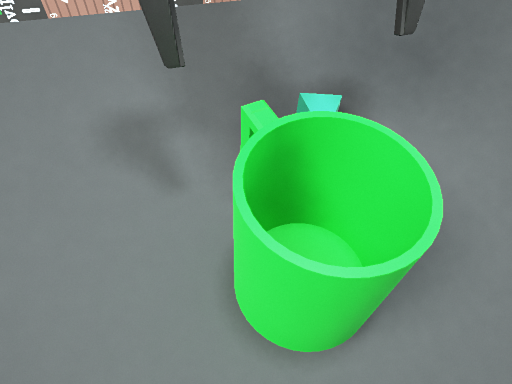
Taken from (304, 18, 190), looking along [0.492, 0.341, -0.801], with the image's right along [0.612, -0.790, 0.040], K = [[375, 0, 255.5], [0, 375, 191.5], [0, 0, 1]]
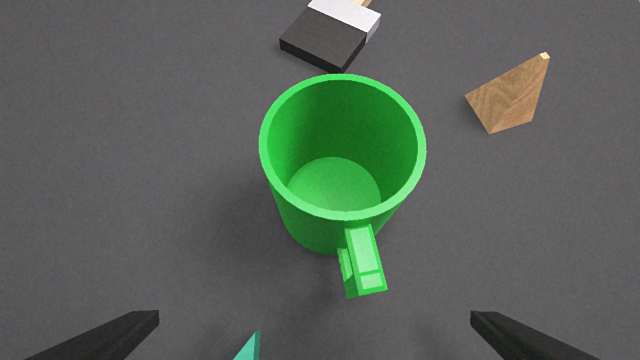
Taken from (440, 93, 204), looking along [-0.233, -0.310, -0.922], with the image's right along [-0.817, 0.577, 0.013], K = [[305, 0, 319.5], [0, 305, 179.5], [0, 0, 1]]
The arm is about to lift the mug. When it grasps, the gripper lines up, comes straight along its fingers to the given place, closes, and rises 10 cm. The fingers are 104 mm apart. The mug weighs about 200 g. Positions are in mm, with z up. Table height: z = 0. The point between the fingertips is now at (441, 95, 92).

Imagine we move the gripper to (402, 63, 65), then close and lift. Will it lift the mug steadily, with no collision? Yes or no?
Yes

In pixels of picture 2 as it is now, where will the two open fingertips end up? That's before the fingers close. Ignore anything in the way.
(235, 201) and (452, 203)

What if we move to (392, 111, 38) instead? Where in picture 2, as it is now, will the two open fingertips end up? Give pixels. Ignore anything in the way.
(311, 280) and (509, 280)

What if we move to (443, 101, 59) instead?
(198, 330) and (440, 330)

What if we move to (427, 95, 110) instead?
(175, 288) and (531, 288)
